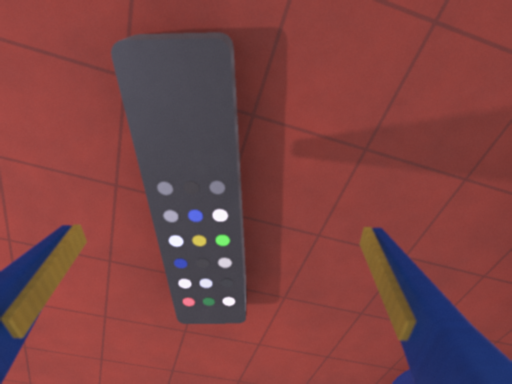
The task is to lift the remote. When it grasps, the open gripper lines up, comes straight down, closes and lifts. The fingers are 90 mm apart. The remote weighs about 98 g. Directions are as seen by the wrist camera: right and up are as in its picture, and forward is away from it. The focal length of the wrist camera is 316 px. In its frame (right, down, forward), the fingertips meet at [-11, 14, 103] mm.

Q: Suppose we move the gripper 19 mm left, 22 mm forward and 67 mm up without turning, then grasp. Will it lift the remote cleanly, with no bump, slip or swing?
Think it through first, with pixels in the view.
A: Open fingertips: [67, 54] and [295, 57]
Their height above the table: 7 mm
Way in: clear.
The fingers overlap it by 11 mm from their tips.
Width at the pads: 42 mm
Once gripped, the pads press on it head-on.
Weight: about 98 g
Center of mass: [199, 211], 74 mm horizontally from the middle of where it's gripped
The pads can hold that.
Answer: Yes

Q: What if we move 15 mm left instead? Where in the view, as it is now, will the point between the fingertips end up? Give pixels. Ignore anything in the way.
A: [175, 233]

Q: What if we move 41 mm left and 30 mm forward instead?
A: [131, 224]

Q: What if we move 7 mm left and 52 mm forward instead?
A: [219, 219]
